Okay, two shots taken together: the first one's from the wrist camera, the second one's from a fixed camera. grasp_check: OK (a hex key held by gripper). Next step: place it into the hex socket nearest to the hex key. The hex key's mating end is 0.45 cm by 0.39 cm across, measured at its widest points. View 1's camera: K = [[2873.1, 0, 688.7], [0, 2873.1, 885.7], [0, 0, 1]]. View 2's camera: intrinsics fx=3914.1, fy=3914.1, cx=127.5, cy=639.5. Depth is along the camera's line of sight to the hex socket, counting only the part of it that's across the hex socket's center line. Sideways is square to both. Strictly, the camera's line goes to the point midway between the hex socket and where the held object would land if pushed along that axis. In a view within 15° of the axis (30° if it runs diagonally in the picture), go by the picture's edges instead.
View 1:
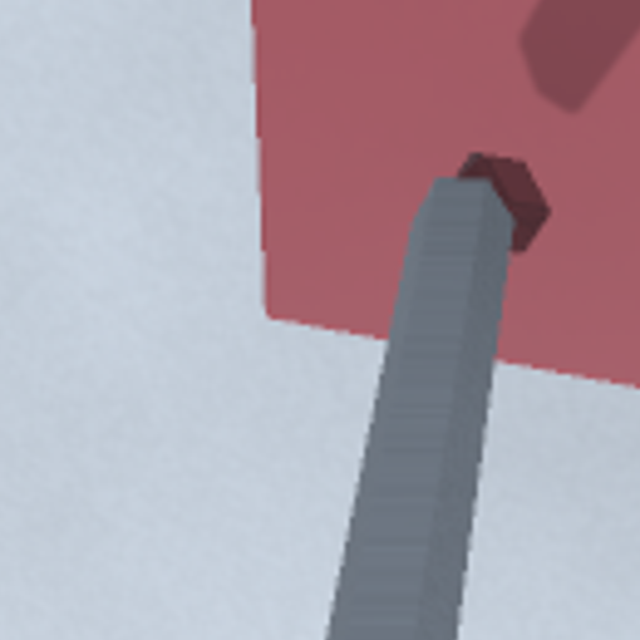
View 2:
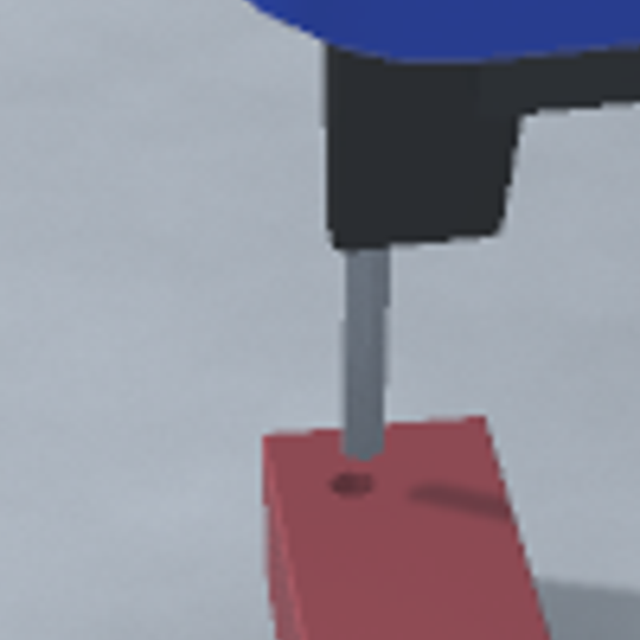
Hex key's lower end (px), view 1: (463, 218)
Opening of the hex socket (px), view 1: (497, 203)
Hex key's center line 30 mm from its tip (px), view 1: (405, 555)
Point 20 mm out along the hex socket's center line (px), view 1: (327, 392)
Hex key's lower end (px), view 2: (361, 447)
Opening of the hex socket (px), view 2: (353, 484)
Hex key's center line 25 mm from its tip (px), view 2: (367, 266)
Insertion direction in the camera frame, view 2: [0.06, 0.84, 0.54]
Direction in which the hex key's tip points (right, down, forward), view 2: [0.02, 0.65, 0.76]
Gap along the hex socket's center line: 4.2 mm
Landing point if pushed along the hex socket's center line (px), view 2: (362, 483)
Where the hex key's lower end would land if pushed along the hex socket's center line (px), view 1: (496, 182)
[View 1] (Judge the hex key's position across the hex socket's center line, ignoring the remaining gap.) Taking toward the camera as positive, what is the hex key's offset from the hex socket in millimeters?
0.7 mm
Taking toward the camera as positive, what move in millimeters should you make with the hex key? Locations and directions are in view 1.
-0.7 mm
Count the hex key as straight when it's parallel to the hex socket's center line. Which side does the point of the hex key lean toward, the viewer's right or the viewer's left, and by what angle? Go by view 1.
The viewer's left, 13°
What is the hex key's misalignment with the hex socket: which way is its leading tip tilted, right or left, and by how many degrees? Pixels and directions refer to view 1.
Left, 13 degrees
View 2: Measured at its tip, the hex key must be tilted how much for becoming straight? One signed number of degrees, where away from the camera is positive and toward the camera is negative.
-17°
